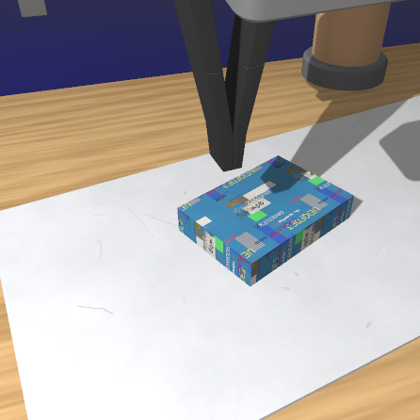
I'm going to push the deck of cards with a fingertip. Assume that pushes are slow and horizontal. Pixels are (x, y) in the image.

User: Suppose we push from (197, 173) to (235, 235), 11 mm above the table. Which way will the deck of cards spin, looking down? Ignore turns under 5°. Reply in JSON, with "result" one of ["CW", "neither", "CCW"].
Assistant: {"result": "CCW"}
